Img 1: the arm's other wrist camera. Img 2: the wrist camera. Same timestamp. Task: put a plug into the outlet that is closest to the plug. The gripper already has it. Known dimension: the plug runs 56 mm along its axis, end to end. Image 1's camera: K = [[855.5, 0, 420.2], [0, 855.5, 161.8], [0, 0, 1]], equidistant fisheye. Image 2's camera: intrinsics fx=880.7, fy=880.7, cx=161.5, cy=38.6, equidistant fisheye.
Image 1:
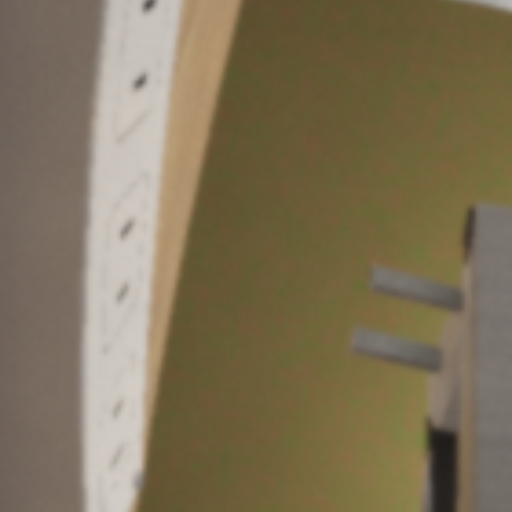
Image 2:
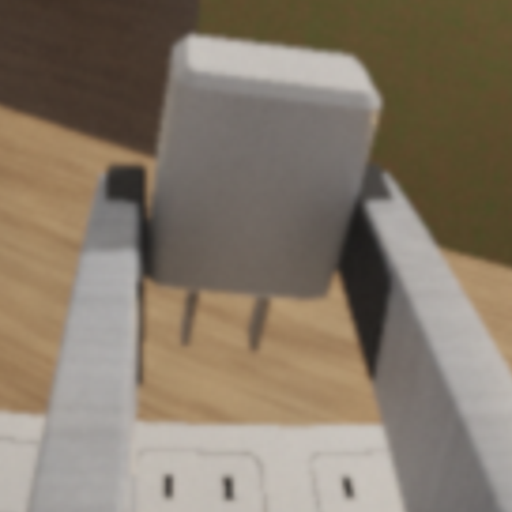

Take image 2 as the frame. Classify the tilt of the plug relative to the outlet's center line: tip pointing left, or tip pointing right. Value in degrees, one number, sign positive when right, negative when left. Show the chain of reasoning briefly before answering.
Tip at (218, 340)
50 mm back along its center line: (270, 95)
If it were straight, that would be at (248, 93)
The difference has a component of 22.9 px right
At about 6.33 px/mm, that's 22.9 / 6.33 = 3.6 mm
Its tail end leans asin(3.6 / 50) = 4° that way, so its tip points left
Answer: -4
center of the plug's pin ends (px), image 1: (360, 308)
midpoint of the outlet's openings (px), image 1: (124, 261)
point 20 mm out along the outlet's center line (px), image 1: (235, 285)
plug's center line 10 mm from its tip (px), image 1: (416, 323)
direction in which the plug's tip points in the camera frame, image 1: [-0.96, -0.26, -0.09]
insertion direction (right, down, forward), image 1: [-0.98, -0.20, -0.07]
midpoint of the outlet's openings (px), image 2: (198, 487)
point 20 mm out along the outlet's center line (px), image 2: (207, 423)
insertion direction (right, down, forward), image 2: [-0.06, 0.94, 0.35]
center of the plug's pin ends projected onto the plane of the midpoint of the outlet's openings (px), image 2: (198, 485)
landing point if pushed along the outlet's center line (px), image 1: (125, 259)
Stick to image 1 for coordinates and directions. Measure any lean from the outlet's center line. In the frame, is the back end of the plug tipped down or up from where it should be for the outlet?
down
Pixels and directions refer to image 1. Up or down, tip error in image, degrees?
Up 4°
